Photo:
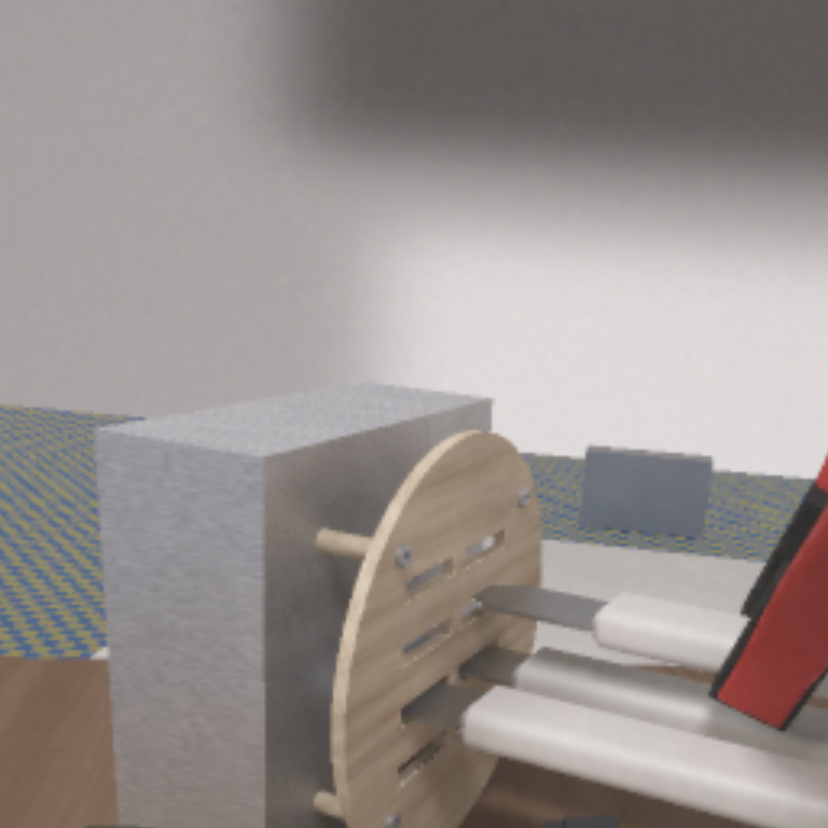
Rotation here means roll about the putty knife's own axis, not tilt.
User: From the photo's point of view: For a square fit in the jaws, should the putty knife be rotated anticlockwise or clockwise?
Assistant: anticlockwise
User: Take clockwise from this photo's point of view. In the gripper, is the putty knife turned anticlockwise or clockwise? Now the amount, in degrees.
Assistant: clockwise, 24°
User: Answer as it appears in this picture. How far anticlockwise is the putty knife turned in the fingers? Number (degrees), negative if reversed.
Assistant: -24
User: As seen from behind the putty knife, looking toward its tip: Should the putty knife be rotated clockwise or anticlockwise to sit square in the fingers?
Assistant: anticlockwise
